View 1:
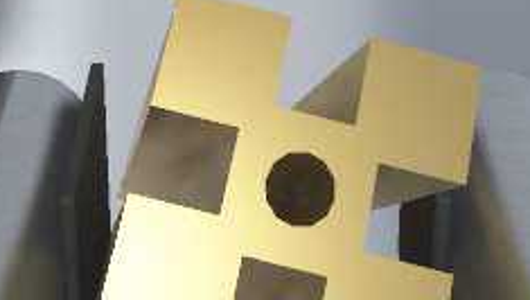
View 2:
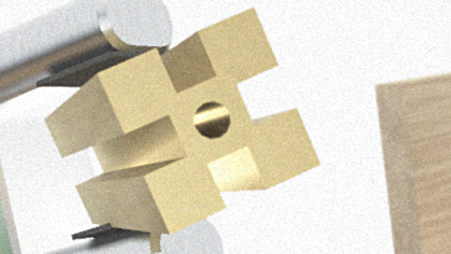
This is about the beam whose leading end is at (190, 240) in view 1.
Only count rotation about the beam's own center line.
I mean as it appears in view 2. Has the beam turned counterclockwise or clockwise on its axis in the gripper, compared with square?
Counterclockwise
